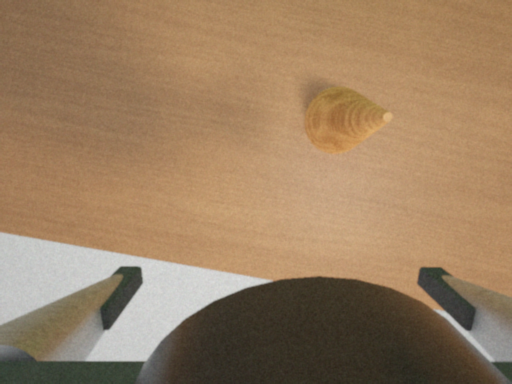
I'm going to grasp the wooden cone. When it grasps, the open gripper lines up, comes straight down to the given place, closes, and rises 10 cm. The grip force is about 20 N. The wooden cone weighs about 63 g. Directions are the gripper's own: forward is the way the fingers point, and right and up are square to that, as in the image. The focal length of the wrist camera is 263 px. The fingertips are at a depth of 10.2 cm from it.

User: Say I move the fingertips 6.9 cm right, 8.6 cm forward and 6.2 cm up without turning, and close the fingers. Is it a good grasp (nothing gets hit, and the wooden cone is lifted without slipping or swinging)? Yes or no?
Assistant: Yes

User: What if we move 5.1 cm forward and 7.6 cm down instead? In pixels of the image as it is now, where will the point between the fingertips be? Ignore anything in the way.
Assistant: (270, 338)

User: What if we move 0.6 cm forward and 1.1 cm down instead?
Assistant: (278, 292)

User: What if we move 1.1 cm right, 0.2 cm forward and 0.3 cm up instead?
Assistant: (308, 266)

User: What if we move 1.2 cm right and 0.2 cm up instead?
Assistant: (311, 270)

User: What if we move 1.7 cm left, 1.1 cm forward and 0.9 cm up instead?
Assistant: (238, 241)

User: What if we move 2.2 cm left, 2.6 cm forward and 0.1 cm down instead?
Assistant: (230, 248)

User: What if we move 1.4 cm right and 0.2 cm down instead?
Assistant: (315, 280)

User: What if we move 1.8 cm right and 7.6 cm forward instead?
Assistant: (297, 213)
